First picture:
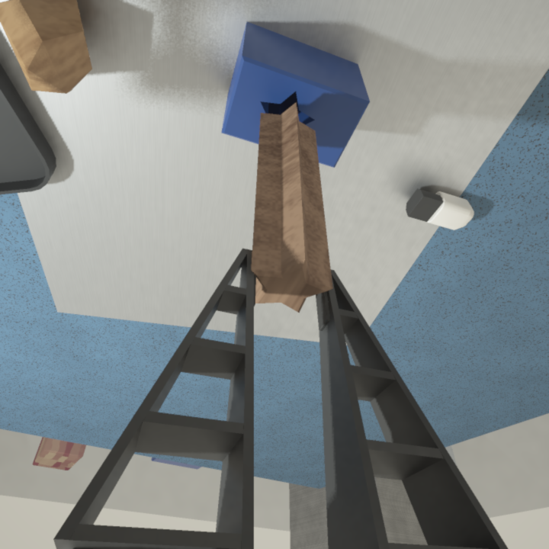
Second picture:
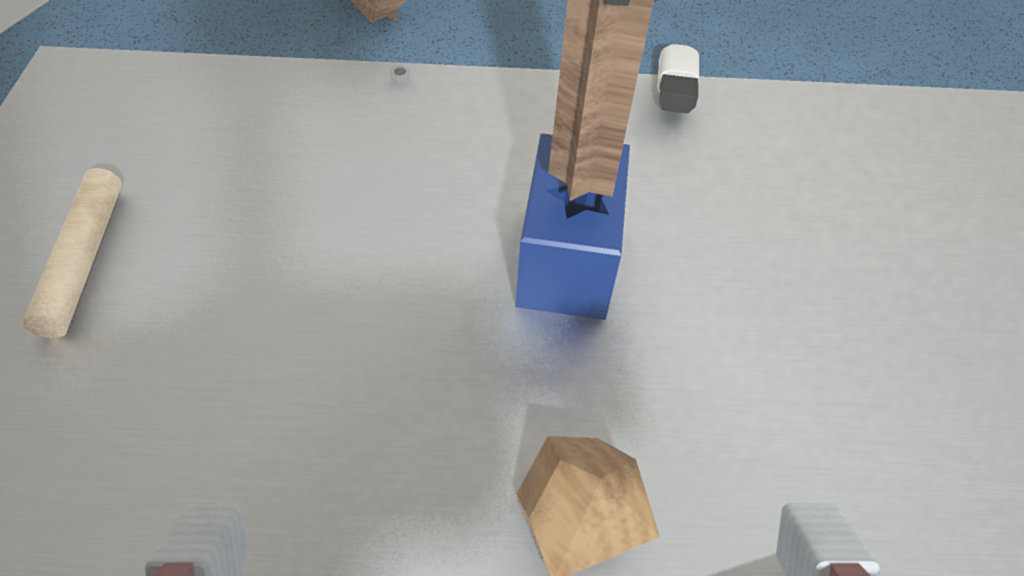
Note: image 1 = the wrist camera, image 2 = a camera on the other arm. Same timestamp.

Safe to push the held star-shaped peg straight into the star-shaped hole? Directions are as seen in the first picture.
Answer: Yes. It's lined up and straight, so guide it straight in.
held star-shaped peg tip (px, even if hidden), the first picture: (285, 128)
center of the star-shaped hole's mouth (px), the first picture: (284, 119)
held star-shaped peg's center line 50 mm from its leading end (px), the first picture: (286, 192)
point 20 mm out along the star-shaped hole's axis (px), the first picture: (285, 140)
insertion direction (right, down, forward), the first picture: [0.00, -0.76, 0.65]
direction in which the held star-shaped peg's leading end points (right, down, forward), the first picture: [0.01, -0.76, 0.65]
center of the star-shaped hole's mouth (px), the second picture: (581, 195)
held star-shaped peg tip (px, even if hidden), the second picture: (584, 179)
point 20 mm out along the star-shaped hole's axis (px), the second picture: (587, 159)
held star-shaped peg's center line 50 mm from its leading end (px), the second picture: (600, 78)
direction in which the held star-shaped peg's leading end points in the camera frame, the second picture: [-0.04, 0.60, 0.80]
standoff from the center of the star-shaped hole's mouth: 9.2 mm
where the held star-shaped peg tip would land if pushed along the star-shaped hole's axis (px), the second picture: (581, 195)
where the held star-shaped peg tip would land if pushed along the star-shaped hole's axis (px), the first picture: (284, 119)
